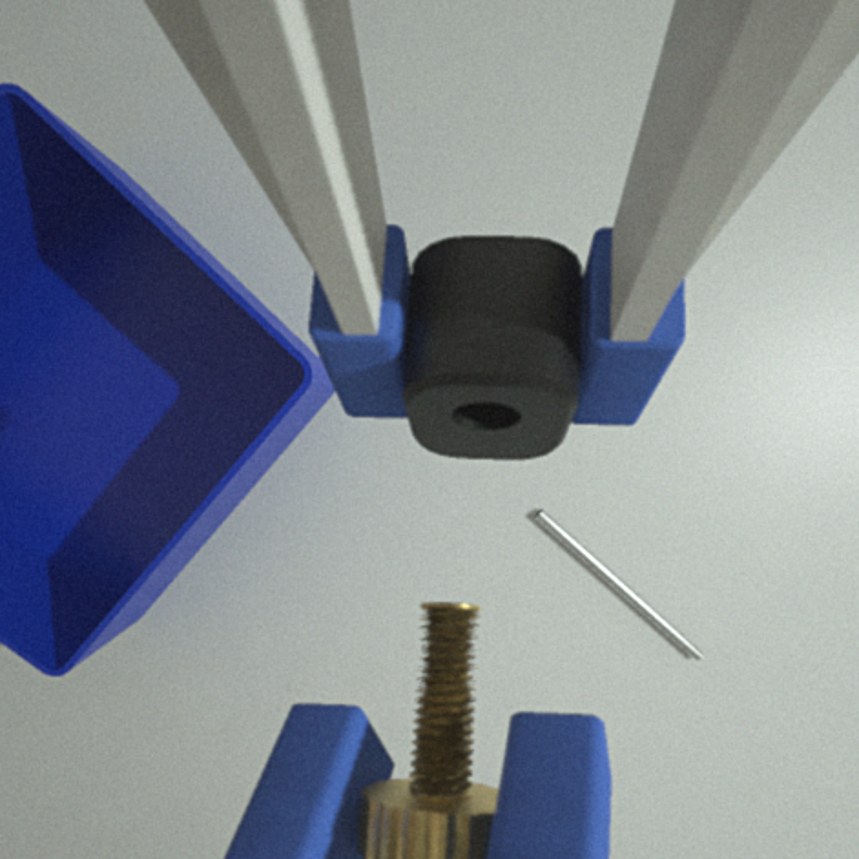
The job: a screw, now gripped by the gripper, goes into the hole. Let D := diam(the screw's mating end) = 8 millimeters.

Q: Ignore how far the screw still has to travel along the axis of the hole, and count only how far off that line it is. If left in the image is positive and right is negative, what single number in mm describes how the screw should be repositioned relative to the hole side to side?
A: -3 mm
